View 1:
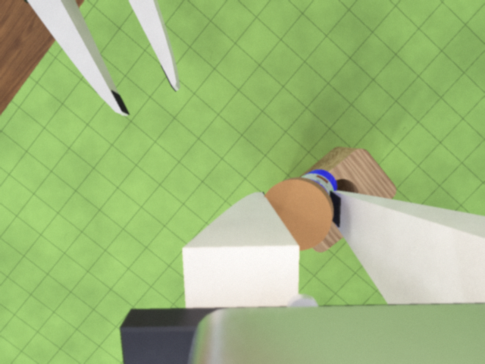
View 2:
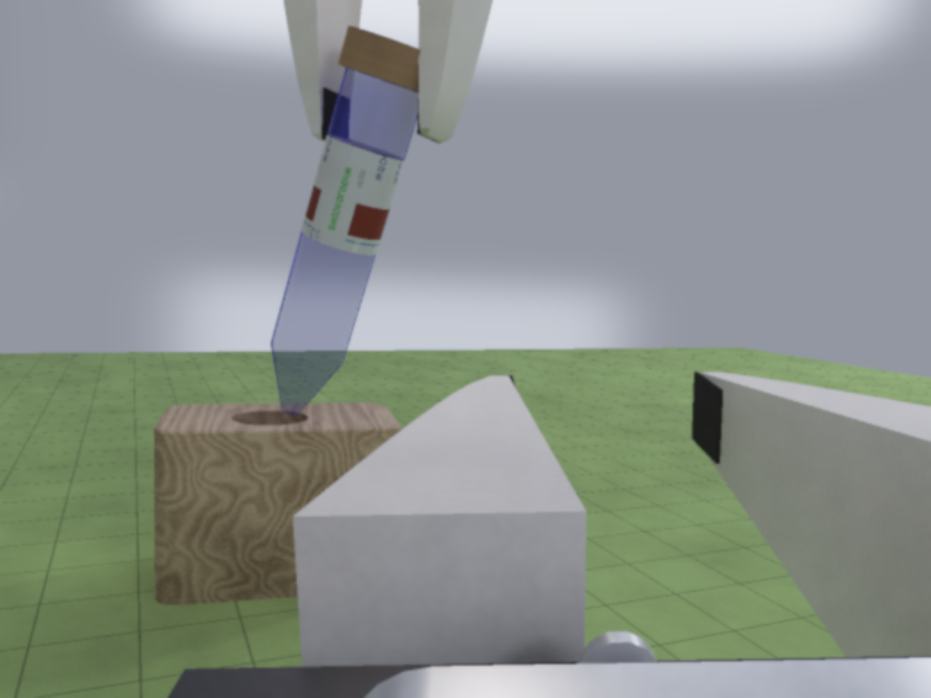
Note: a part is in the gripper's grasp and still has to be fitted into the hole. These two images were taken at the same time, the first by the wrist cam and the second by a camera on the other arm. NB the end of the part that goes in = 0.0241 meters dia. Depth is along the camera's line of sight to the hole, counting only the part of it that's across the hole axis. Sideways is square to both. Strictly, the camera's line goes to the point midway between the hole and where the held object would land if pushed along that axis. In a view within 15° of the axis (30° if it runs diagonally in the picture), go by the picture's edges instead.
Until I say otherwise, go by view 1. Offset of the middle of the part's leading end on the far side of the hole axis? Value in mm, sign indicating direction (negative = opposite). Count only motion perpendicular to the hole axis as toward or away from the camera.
-21
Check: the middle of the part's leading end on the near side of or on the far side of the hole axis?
near side
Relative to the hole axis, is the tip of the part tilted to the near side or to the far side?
far side
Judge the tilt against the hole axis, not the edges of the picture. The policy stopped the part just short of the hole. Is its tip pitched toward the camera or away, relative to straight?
Its tip is pitched away from the camera.
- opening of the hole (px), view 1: x=341, y=195
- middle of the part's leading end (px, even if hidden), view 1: x=321, y=183
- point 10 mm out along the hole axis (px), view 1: x=345, y=198
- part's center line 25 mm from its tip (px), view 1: x=318, y=187
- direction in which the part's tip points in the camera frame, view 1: [0.33, -0.10, 0.94]
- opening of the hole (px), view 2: x=270, y=417
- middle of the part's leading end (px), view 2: x=290, y=410
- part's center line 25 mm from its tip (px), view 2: x=310, y=342
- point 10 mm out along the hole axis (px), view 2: x=270, y=389
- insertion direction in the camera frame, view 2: [-0.04, 0.99, 0.11]
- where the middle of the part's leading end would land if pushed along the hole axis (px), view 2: x=290, y=429
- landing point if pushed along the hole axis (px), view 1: x=320, y=182
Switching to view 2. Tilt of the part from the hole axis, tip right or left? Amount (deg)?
14° left
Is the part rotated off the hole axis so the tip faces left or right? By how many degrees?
14° left
